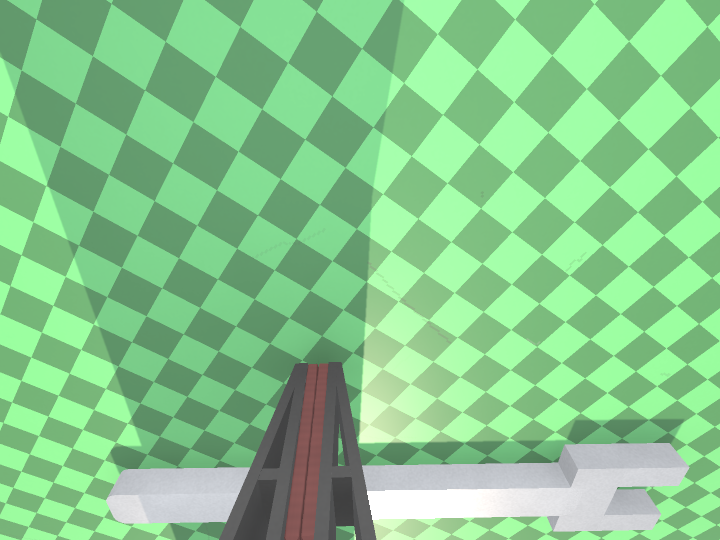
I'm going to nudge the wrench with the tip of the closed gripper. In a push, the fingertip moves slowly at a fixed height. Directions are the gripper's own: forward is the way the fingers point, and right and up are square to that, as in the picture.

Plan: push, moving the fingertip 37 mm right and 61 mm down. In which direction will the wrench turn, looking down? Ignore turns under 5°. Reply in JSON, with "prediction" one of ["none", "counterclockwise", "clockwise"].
{"prediction": "none"}

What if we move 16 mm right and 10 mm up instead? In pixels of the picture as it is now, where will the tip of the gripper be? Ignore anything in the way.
[384, 345]

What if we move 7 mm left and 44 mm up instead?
[265, 209]
